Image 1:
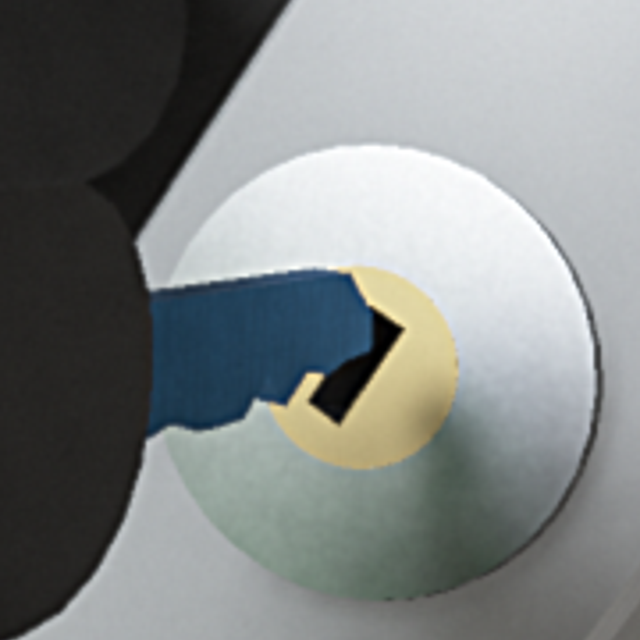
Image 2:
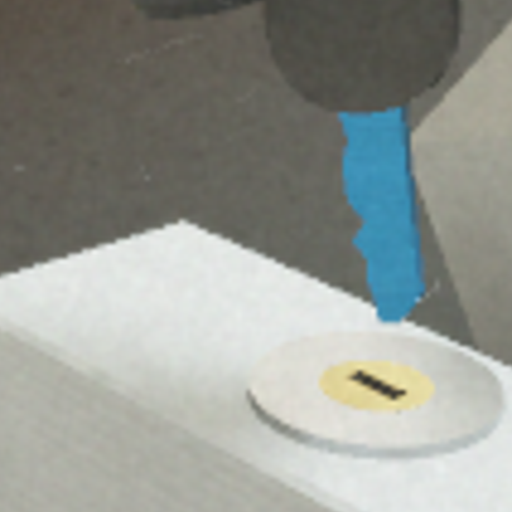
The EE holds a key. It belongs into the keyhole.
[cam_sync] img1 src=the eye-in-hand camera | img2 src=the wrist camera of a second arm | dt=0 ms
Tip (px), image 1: (352, 328)
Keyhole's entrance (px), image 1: (355, 365)
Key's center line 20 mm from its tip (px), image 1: (169, 365)
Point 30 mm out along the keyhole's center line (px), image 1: (154, 320)
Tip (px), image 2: (391, 321)
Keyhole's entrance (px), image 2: (376, 385)
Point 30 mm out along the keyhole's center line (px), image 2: (396, 141)
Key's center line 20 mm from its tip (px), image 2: (374, 147)
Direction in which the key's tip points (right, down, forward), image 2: [0.11, 0.95, 0.30]
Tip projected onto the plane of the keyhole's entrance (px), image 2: (385, 399)
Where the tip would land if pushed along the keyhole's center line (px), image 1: (405, 342)

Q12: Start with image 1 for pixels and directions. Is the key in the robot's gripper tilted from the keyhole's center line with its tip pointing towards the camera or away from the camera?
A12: Towards

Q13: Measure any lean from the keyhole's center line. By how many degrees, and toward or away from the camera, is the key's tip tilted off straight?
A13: 6 degrees, toward the camera.

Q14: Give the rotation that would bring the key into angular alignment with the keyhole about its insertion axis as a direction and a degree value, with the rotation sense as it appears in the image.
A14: clockwise 26 deg

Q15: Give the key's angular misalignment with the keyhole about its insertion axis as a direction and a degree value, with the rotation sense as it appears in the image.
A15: anticlockwise 26 deg

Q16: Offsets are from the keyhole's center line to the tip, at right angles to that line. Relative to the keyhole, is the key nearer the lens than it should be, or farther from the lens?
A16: Nearer

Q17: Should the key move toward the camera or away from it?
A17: away
